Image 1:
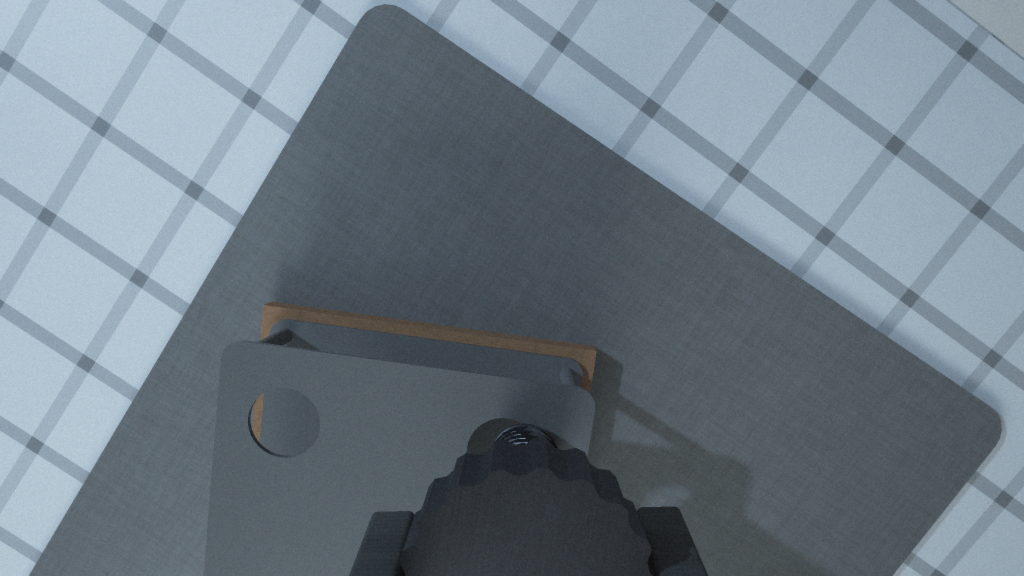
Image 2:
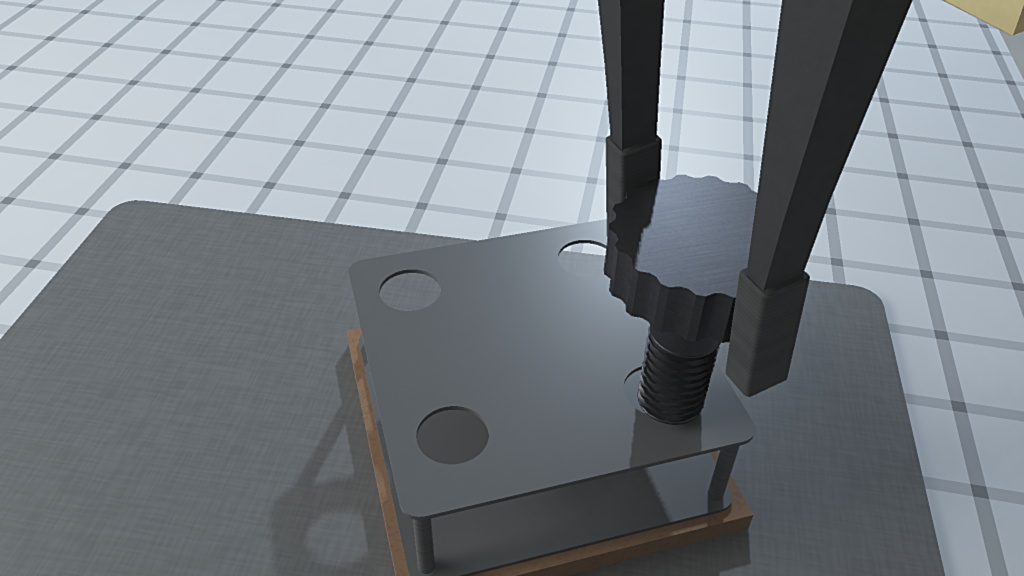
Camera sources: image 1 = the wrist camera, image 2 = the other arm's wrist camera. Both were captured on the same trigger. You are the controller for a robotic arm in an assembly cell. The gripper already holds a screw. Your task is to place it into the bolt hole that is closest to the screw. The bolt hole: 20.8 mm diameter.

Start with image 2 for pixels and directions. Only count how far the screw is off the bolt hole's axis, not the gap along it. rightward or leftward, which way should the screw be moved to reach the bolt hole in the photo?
leftward
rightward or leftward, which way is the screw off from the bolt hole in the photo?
rightward
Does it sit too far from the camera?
No.
